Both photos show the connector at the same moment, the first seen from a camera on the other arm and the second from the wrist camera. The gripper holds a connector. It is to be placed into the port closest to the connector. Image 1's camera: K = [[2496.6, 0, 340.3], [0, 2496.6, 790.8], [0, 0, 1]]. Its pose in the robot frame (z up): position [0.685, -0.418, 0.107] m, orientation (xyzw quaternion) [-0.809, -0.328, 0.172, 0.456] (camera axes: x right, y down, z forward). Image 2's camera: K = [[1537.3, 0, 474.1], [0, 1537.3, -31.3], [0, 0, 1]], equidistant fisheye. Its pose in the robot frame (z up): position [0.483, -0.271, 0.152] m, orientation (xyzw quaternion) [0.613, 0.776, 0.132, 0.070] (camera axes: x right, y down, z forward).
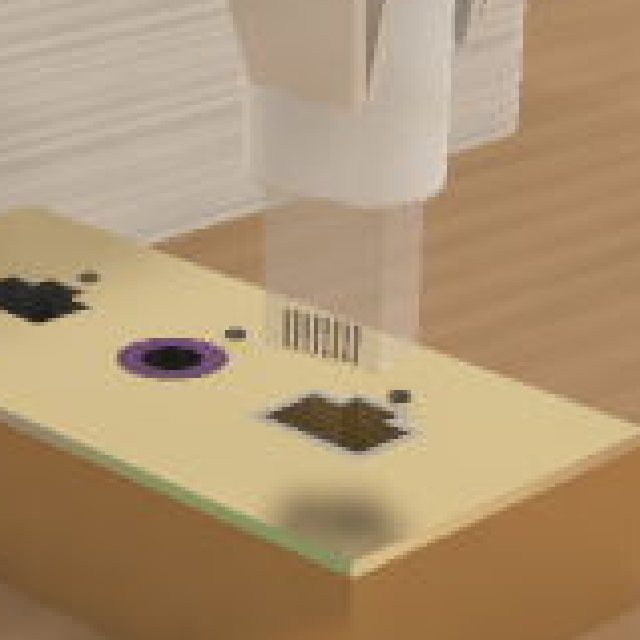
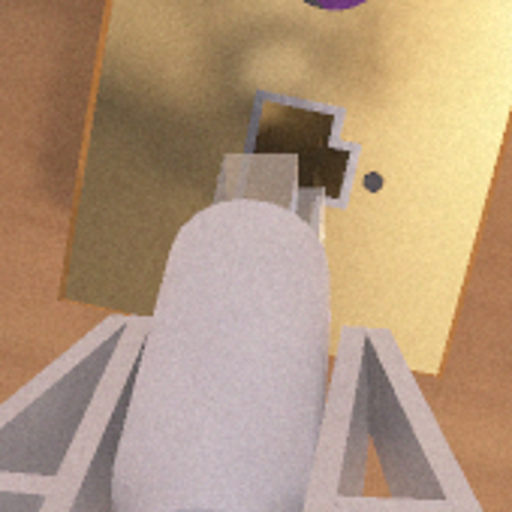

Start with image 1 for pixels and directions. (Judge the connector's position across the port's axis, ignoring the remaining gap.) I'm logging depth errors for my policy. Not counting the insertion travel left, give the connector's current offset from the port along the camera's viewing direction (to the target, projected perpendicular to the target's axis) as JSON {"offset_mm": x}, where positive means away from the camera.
{"offset_mm": -2}

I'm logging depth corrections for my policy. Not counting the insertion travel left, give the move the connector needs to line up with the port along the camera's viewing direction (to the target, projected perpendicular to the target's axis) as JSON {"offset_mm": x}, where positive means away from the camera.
{"offset_mm": 2}

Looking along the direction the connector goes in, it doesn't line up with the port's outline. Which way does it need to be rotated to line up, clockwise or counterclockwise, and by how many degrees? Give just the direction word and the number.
clockwise 13

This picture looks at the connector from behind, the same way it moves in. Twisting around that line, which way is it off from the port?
Counterclockwise.

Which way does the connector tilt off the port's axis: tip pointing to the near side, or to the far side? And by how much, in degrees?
0 degrees

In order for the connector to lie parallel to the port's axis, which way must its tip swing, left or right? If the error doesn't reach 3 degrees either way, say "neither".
neither
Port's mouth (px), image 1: (336, 424)
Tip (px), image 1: (339, 349)
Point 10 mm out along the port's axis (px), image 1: (338, 317)
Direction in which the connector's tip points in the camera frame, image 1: [-0.03, 0.85, 0.53]
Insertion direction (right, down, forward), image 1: [-0.02, 0.85, 0.52]
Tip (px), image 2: (263, 211)
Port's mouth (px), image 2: (287, 163)
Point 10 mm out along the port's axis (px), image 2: (280, 208)
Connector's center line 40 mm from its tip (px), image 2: (223, 467)
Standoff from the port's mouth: 8 mm
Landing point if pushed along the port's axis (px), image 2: (269, 174)
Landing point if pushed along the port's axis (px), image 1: (338, 433)

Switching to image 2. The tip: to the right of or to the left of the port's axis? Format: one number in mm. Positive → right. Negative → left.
-1

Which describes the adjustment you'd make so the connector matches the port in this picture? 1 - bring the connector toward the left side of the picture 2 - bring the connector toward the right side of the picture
2
